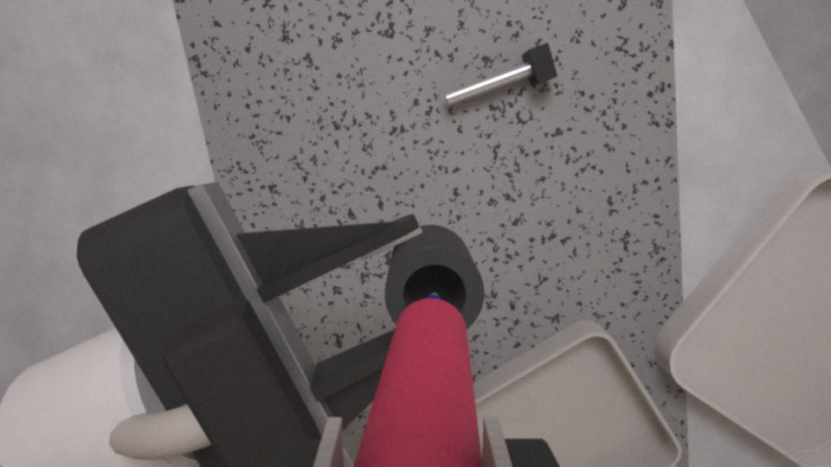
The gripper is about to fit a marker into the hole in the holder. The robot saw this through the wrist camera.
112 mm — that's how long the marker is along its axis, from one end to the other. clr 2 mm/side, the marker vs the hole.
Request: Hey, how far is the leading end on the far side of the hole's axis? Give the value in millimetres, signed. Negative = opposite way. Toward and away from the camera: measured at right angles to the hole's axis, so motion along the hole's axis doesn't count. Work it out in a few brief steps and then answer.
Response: Leading end at [434, 295], hole at [434, 294]
Gap along the axis ≈ 11.4 mm
Pushed straight in, it lands at [432, 284]
Its miss has a component of 10.4 px closer to the camera
Scale that way ≈ 2.8 px/mm
Offset = 10.4 / 2.8 = 3.7 mm
Final answer: -3.7

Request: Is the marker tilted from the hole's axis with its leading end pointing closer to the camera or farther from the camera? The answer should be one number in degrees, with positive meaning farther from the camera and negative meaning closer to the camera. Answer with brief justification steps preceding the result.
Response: If it were straight, the marker would be seen about 19° from end-on
It's seen about 16° from end-on
Its tail end leans 19 - 16 = 3° closer to the camera, so its leading end points farther from the camera
Final answer: 3

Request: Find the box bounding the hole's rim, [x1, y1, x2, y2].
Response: [403, 264, 466, 324]

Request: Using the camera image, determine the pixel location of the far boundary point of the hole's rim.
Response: [438, 324]

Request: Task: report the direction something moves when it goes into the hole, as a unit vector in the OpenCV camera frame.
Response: [-0.01, -0.20, 0.98]

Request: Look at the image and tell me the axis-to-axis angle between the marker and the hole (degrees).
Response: 5
